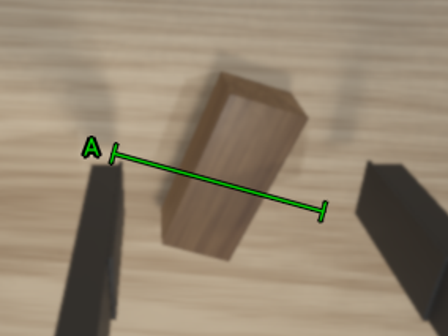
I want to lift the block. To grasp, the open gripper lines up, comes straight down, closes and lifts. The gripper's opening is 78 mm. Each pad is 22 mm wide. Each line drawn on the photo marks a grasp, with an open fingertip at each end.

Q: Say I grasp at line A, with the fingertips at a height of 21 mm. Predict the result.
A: The fingers miss it, and close on air.
